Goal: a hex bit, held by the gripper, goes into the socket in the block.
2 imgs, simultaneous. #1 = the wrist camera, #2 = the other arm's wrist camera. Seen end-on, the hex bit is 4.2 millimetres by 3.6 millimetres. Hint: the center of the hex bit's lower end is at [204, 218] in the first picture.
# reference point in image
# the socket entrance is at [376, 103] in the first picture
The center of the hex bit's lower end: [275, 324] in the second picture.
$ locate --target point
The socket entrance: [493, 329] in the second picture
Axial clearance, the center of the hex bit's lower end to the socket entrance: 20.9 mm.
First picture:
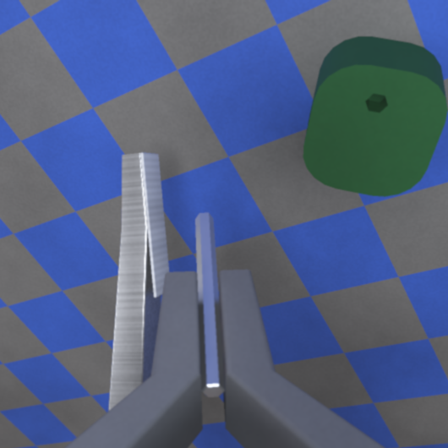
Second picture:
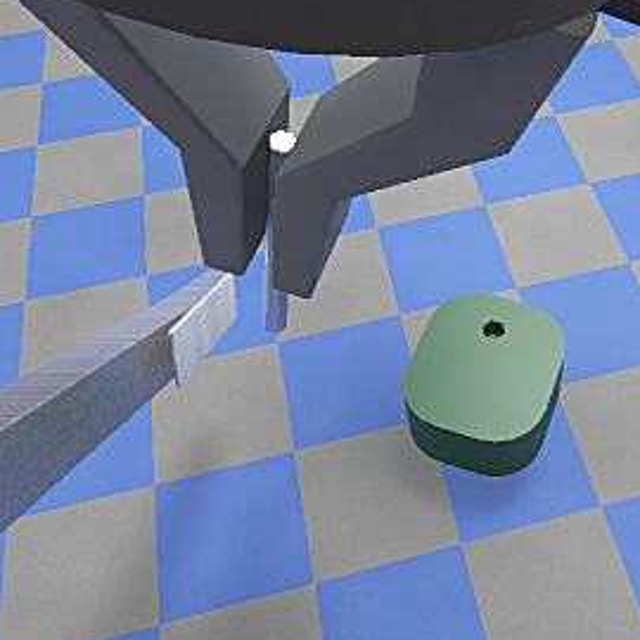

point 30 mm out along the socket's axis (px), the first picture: [374, 180]
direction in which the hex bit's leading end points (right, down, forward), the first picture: [-0.02, -0.65, 0.76]
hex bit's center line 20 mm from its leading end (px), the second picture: [277, 260]
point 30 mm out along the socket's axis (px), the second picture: [493, 232]
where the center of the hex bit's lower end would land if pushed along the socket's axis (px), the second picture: [297, 386]
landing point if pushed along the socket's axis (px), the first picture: [222, 167]

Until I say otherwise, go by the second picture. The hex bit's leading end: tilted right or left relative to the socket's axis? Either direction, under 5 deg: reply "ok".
left

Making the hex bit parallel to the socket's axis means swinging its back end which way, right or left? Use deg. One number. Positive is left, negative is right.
+12.8

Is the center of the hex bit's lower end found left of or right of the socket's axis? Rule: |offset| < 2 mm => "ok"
left

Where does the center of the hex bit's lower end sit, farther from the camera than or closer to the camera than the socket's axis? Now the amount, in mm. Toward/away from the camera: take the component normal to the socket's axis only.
5.3 mm closer

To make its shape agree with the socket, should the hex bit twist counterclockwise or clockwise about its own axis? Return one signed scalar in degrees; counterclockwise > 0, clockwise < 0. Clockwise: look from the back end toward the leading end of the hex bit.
-5.9

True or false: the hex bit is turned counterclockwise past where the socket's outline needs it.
True

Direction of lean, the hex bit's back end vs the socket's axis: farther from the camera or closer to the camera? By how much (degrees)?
6.9 deg closer

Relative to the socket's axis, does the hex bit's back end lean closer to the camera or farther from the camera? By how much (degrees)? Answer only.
6.9 deg closer
